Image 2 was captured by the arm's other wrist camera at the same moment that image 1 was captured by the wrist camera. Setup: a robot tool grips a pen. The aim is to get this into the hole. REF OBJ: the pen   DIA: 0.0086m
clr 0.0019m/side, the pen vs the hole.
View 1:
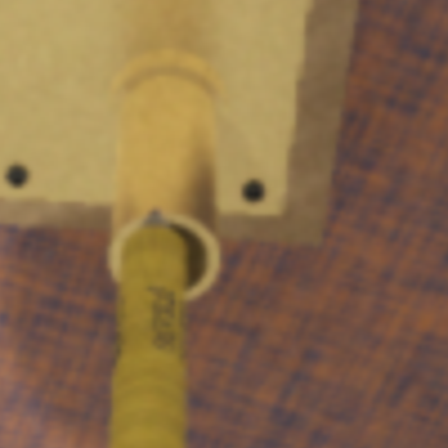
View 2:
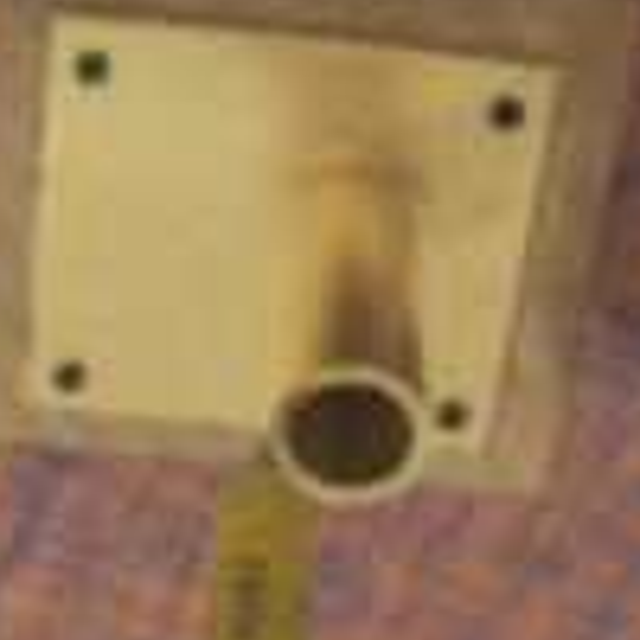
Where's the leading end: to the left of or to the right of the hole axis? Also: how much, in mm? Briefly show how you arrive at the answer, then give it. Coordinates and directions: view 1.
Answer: Leading end at [155, 210], hole at [164, 259]
Gap along the axis ≈ 0.2 mm
Pushed straight in, it lands at [155, 210]
Its miss has a component of 10.7 px to the left
Scale that way ≈ 7.36 px/mm
Offset = 10.7 / 7.36 = 1.5 mm
So: left, 1.5 mm
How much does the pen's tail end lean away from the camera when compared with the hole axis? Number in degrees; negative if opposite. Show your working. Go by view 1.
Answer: Leading end at [155, 210]
30 mm back along its center line: [151, 341]
If it were straight, that would be at [151, 341]
The difference has a component of 0.0 px nearer to the camera
At about 6.7 px/mm, that's 0.0 / 6.7 = 0.0 mm
Its tail end leans asin(0.0 / 30) = 0° that way
So: 0
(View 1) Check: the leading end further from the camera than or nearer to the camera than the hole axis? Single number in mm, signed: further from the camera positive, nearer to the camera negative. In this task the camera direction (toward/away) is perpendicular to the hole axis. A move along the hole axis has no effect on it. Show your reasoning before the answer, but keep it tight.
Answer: View 1: leading end at [155, 210], hole at [164, 259]
View 2: leading end at [264, 444], hole at [350, 436]
Let g be the gap along the axis, d the offset away from view 1's camera, and s the offset to the right in view 1
s ≈ -1.5 mm
In view 1 it looks -6.6 mm out along the axis: 0.55 g + 0.83 d = -6.6
In view 2 it looks -8.1 mm across the axis (right is positive): 1.0 d + 0.09 s = -8.1
Solving: g = 0.0 mm, d = -8.0 mm
So: -8.0
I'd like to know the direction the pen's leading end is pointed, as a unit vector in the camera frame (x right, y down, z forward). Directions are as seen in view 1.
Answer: [0.02, -0.71, 0.70]
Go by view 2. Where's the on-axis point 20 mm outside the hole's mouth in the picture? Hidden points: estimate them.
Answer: [351, 556]
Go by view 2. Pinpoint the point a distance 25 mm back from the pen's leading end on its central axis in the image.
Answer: [257, 598]
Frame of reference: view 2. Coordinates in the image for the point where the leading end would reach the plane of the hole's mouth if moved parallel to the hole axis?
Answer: [264, 443]
